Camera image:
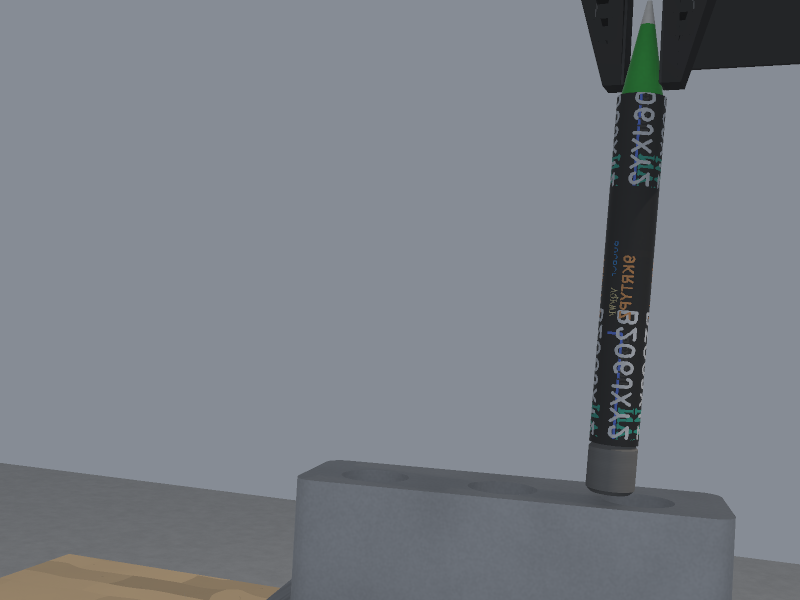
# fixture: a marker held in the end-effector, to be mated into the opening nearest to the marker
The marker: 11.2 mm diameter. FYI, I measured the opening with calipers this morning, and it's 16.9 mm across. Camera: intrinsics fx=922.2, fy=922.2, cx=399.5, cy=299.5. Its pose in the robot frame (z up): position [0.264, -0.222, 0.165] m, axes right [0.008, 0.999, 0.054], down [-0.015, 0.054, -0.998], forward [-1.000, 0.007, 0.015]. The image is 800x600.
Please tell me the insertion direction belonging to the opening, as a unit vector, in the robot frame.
[0.00, 0.00, -1.00]
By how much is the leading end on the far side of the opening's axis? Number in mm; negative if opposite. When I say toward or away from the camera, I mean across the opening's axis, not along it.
-5.6
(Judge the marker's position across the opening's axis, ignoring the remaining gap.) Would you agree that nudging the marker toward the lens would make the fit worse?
Yes
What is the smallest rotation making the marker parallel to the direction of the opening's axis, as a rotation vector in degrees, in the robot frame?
[2, -1, 0]
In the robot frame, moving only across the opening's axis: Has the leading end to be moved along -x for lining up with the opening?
Yes
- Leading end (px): [609, 491]
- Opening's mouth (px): [637, 500]
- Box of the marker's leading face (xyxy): [589, 487, 629, 496]
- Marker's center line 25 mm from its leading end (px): [618, 383]
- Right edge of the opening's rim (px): [675, 503]
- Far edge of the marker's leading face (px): [610, 488]
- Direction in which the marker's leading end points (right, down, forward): [-0.08, 1.00, 0.00]
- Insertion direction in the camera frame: [-0.05, 1.00, -0.02]
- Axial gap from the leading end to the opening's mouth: 2.3 mm
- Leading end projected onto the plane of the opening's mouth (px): [609, 501]
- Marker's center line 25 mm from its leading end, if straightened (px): [615, 383]
